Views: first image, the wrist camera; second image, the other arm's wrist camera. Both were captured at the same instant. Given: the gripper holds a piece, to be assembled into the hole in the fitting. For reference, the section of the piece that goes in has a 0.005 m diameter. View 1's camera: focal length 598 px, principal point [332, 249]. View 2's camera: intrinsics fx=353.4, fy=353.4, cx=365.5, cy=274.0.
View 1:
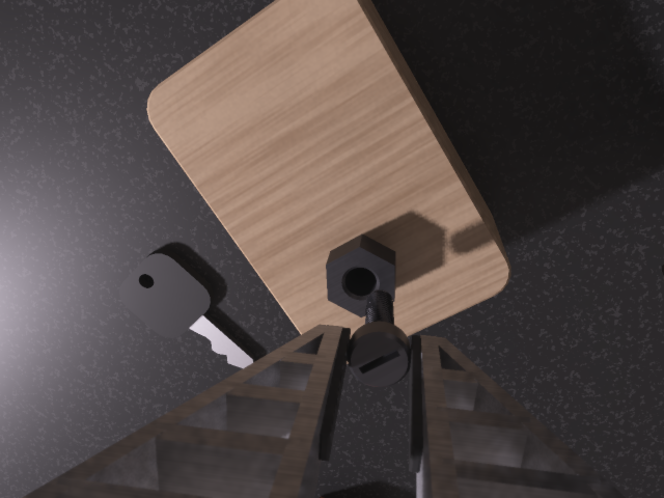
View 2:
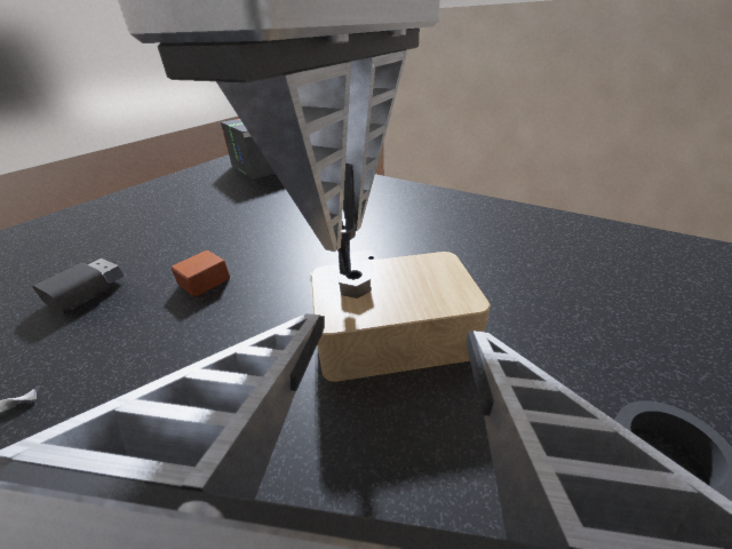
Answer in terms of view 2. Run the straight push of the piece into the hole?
No. Tilt the piece's tail end 3.5 degrees away from the camera, pivoting on its tip. Move the piece 3.4 mm right and 2.5 mm away from the camera. Then slide it straight in.
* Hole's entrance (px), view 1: [360, 283]
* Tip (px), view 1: [379, 301]
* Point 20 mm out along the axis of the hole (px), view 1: [350, 339]
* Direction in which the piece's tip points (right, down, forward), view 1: [0.08, -0.34, 0.94]
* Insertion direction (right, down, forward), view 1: [0.12, -0.38, 0.91]
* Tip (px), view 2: [345, 271]
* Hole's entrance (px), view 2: [354, 274]
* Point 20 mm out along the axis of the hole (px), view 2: [350, 230]
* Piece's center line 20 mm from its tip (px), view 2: [342, 227]
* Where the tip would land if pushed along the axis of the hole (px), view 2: [345, 279]
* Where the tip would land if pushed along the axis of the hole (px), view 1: [380, 292]
